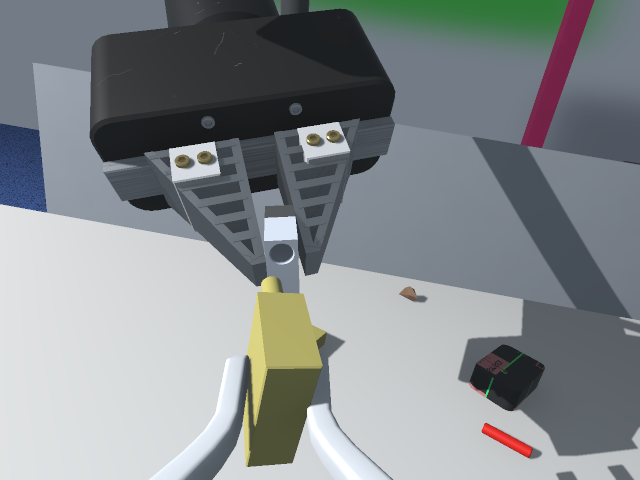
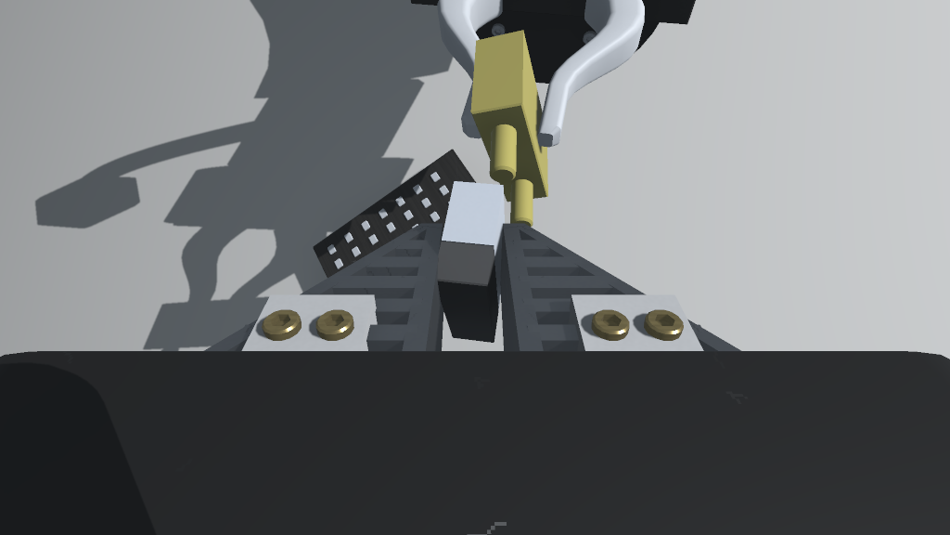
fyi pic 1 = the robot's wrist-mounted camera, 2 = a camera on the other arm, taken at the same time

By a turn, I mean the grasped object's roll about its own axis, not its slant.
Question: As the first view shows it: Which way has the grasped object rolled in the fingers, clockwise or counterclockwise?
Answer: clockwise
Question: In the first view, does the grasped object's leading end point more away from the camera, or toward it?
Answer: away
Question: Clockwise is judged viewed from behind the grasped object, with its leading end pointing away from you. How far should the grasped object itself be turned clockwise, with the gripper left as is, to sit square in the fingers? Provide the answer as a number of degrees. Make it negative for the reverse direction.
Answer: -12
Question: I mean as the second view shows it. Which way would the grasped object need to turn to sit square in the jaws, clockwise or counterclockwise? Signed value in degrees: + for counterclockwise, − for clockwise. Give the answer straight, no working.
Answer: -12
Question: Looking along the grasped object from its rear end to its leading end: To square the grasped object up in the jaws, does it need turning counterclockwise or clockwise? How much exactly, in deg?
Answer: counterclockwise, 12°
